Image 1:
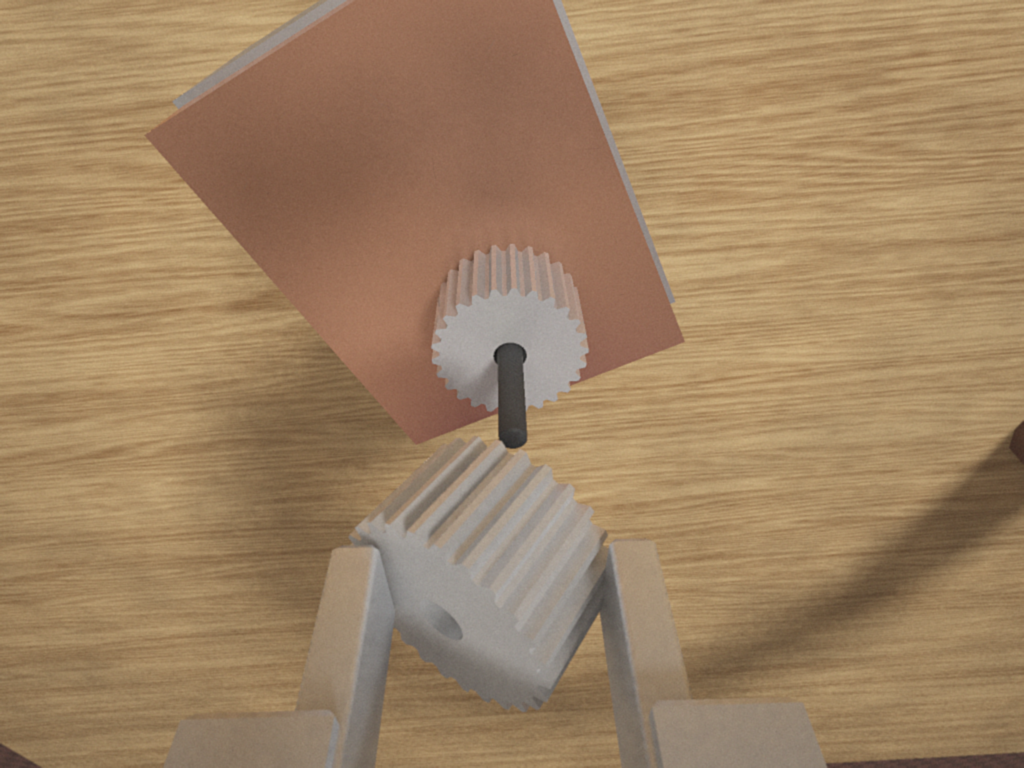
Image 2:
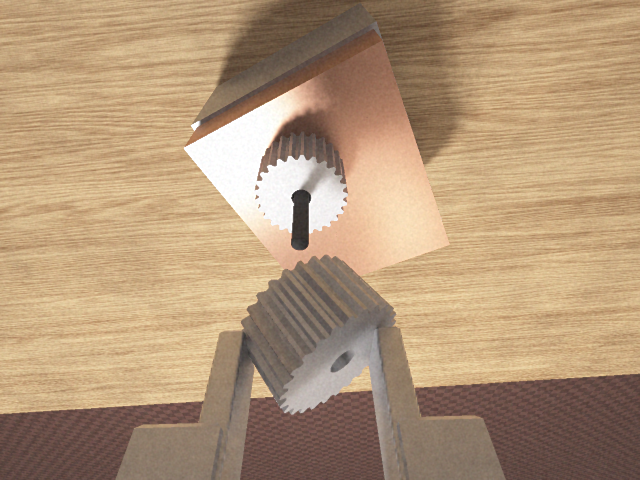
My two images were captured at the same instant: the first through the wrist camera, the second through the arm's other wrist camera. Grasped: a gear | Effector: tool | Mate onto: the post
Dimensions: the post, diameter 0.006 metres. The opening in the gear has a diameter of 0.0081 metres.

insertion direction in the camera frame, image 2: [-0.02, -0.66, 0.75]
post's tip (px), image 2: [299, 244]
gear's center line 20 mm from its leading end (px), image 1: [443, 617]
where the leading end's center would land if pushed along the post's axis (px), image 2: [300, 251]
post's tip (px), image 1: [513, 440]
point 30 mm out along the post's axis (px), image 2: [297, 319]
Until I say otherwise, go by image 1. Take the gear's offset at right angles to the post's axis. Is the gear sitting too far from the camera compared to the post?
No
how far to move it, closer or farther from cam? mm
farther, 3 mm
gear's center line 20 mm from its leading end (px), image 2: [341, 359]
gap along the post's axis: 23 mm
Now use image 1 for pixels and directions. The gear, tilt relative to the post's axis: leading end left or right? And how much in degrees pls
right, 34 deg
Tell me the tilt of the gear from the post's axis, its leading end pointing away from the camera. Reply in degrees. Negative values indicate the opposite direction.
3
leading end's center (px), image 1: [516, 526]
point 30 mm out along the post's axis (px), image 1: [517, 570]
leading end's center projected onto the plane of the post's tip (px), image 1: [512, 429]
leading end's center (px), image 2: [298, 306]
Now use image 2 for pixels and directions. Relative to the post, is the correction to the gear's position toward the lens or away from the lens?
Toward the lens
